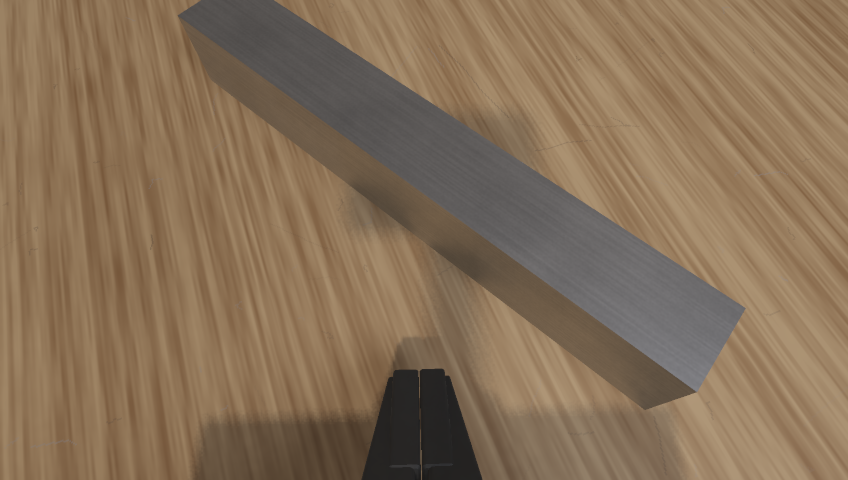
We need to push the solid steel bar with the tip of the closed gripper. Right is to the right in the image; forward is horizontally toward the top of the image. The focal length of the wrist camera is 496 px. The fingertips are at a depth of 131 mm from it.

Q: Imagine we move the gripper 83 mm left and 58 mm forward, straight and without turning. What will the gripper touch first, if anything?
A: Nothing
